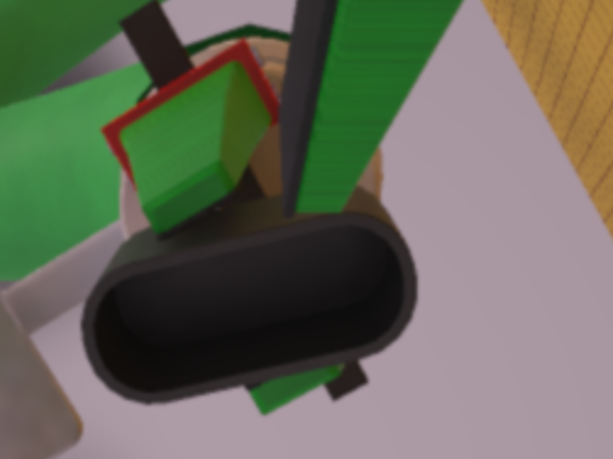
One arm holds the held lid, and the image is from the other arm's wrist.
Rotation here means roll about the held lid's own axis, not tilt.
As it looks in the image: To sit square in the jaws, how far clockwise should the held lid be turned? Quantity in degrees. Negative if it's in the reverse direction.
-17
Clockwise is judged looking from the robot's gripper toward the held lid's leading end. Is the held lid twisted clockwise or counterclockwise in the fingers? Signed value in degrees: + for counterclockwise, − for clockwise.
17
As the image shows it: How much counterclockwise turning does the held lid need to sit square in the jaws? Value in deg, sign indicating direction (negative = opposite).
17
